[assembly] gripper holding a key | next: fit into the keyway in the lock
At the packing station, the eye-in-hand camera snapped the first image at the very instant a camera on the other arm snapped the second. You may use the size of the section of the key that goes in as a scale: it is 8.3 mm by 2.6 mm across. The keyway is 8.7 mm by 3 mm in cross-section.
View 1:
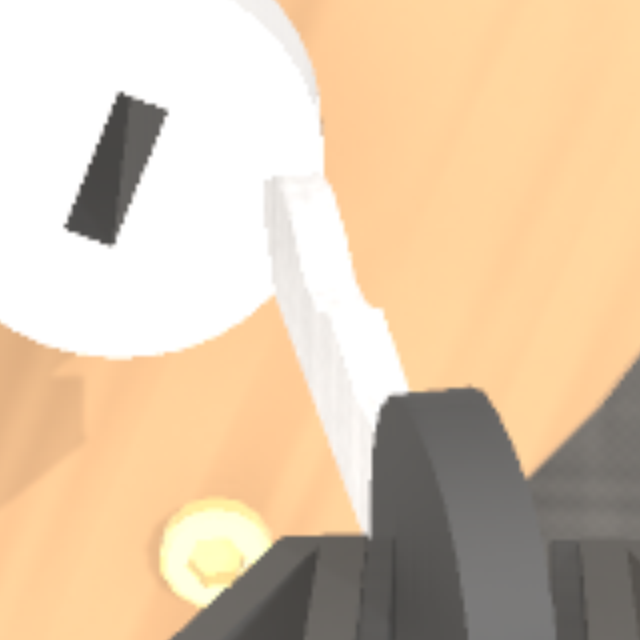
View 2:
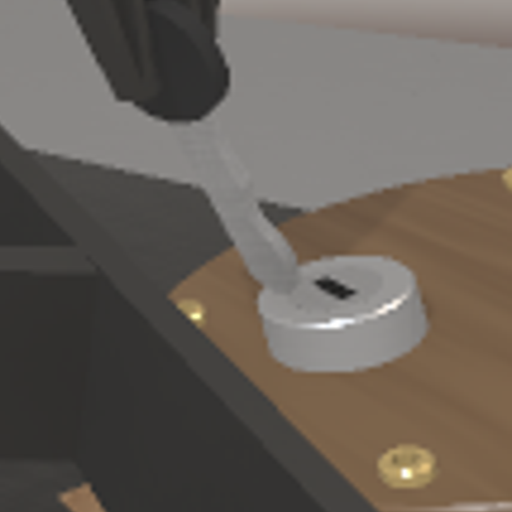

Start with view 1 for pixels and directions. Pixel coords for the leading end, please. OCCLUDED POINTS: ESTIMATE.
(286, 197)

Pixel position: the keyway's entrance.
(115, 170)

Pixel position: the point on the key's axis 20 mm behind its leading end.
(362, 388)

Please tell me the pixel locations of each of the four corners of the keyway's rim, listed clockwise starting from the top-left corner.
(118, 90), (169, 110), (113, 247), (62, 228)

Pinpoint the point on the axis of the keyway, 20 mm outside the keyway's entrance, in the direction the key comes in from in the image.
(98, 311)

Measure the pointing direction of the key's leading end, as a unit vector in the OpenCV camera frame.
[-0.22, -0.55, 0.80]

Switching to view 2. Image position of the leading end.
(288, 288)

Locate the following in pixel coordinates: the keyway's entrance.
(334, 288)

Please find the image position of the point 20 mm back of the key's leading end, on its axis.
(225, 174)

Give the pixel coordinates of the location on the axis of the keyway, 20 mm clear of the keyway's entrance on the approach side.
(299, 165)

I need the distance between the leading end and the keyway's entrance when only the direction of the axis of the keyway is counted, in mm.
4.5

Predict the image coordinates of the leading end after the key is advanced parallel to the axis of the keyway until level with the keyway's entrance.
(296, 316)

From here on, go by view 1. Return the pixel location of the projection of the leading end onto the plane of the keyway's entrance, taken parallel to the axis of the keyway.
(285, 168)

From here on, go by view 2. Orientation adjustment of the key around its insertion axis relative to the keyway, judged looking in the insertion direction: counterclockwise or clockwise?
clockwise

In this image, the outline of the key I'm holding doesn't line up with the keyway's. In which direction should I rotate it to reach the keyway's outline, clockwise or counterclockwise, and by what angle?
Clockwise, 23°.

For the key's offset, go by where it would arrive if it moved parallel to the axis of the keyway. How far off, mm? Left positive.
6.4 mm

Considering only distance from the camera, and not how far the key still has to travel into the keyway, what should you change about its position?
Move it farther from the camera

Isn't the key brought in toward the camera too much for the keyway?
Yes
